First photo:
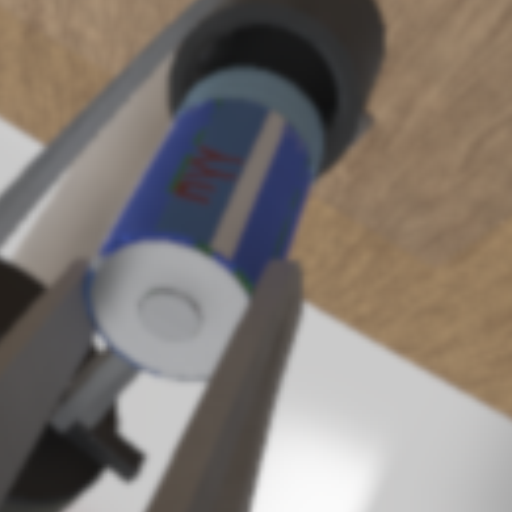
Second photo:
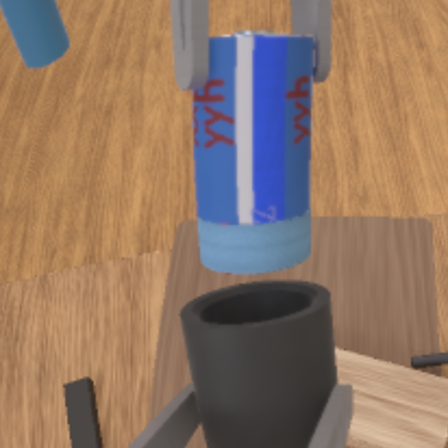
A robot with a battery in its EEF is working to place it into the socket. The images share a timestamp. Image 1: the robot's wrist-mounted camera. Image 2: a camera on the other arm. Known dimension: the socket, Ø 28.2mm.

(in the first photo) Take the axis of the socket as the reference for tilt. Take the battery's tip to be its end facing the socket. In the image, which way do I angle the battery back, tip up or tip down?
Tip down
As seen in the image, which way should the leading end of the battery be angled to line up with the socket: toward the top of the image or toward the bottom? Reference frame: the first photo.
bottom
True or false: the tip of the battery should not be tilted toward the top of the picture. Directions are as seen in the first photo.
True
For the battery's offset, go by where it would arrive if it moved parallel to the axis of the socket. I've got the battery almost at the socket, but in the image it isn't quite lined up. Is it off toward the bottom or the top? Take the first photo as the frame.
bottom
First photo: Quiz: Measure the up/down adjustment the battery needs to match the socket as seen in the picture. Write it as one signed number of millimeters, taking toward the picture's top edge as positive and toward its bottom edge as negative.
+2.3 mm
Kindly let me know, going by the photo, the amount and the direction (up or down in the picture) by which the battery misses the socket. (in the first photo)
Down, 2.3 mm
